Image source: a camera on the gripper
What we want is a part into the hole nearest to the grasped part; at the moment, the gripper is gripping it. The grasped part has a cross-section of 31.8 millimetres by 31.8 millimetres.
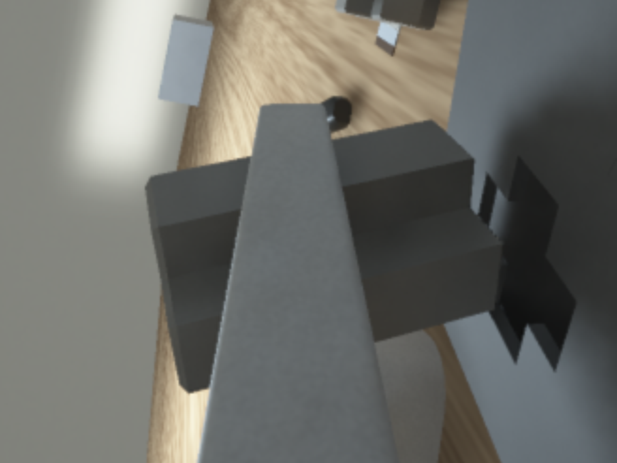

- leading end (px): (451, 214)
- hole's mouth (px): (517, 261)
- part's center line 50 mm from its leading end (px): (165, 283)
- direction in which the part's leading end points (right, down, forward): [0.96, -0.18, 0.20]
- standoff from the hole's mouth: 8.5 mm
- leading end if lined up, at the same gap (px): (467, 262)
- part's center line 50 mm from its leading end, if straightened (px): (161, 223)
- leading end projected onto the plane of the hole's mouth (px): (498, 213)
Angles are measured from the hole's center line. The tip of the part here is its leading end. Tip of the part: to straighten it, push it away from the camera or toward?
Toward
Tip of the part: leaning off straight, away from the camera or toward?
Away
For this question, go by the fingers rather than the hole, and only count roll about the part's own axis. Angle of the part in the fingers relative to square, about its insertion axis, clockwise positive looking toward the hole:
-9.0°
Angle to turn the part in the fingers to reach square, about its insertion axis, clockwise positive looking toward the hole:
+9.0°
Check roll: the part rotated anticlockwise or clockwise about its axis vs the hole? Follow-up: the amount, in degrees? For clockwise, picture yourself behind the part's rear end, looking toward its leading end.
anticlockwise, 0.2 deg
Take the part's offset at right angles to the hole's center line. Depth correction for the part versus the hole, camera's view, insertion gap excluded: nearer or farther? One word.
nearer
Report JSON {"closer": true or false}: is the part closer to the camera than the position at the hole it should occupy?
{"closer": false}
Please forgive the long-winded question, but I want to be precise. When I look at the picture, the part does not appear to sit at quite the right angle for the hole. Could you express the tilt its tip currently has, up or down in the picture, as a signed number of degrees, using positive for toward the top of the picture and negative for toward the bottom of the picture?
+10.8°
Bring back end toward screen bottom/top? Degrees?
Toward screen top, 10.8°
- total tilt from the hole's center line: 11.8 deg
